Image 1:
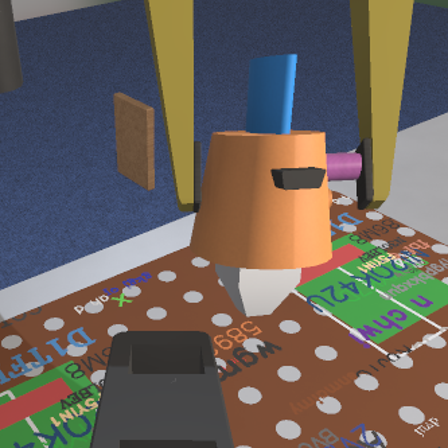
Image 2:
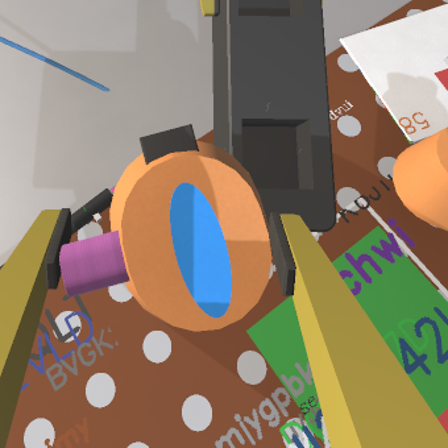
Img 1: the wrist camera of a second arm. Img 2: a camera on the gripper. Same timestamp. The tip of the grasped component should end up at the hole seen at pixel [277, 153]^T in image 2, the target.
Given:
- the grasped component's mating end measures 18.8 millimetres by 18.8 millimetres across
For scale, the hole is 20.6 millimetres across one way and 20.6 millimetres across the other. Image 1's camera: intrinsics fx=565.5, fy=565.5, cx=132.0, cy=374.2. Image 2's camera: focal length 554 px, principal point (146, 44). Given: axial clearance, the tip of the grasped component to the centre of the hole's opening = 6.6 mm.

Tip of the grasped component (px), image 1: (253, 311)
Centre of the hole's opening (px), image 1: (166, 358)
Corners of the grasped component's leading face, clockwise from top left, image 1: (236, 308), (259, 306), (270, 314), (246, 316)
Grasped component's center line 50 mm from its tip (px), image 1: (266, 135)
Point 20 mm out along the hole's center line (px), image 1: (166, 290)
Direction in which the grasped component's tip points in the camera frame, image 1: [0.02, 0.90, 0.43]
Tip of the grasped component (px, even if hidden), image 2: (187, 225)
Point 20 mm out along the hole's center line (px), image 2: (291, 147)
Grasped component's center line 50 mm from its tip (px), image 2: (195, 239)
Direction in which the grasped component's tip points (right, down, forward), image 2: [0.04, 0.26, 0.96]
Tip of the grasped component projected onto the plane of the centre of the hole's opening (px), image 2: (186, 224)
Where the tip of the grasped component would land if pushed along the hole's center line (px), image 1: (251, 331)
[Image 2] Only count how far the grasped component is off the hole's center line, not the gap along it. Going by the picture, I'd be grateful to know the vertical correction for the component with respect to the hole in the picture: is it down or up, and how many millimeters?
Up, 20.4 mm
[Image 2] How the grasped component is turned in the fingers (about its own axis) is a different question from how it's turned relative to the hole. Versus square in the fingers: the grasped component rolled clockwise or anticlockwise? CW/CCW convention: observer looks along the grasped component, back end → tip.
Anticlockwise
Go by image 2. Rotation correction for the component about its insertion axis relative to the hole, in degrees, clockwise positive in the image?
+16
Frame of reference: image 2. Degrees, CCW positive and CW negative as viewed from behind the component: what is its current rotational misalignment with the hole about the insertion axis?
16°
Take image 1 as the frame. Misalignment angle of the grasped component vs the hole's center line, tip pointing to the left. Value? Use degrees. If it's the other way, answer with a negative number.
0
